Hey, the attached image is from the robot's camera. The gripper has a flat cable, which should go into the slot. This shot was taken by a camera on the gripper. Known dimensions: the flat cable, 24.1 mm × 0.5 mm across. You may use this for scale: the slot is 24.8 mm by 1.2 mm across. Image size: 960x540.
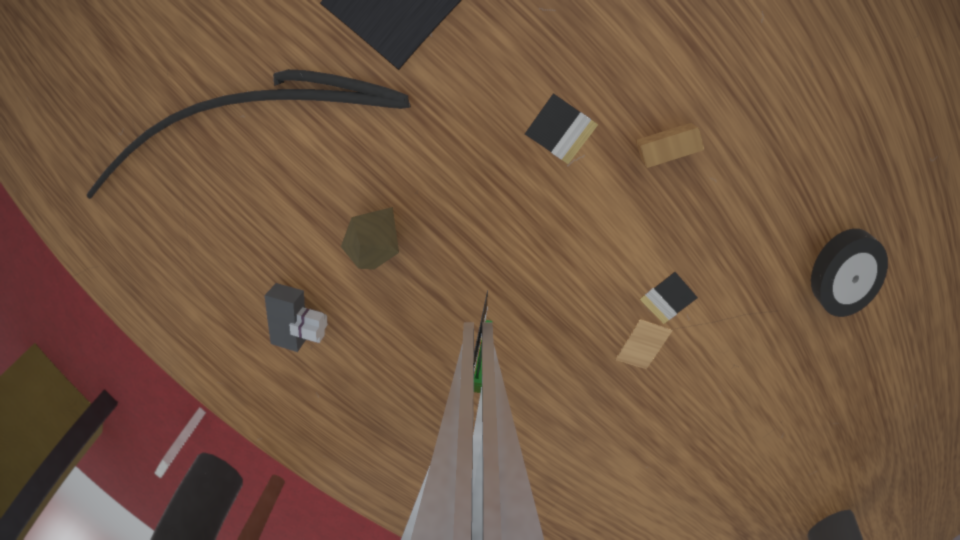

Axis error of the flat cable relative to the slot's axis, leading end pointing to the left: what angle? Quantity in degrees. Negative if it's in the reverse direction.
0

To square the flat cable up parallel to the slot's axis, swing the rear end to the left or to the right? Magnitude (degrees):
0°

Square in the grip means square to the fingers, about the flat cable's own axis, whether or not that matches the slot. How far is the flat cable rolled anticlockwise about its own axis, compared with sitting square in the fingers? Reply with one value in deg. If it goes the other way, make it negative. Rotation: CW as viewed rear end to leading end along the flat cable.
-11

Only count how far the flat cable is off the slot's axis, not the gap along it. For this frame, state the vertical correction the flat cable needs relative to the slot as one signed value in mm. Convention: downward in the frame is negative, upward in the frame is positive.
+3.0 mm

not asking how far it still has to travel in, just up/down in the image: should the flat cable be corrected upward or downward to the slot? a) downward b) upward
b

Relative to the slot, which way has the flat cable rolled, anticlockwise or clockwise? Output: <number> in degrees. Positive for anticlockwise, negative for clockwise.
-2
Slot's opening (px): [481, 350]
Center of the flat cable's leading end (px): [480, 343]
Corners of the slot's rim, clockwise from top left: [484, 323], [487, 324], [478, 378], [475, 377]
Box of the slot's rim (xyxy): [475, 323, 487, 378]
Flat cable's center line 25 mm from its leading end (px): [480, 323]
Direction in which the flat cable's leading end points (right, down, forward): [-0.01, 0.43, 0.91]

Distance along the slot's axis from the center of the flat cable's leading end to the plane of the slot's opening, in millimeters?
Can't tell exactly from nearly end-on: probably 5 to 26 mm. A look from the side would help.
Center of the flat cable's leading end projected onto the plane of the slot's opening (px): [479, 357]
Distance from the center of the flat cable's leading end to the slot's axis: 3.0 mm
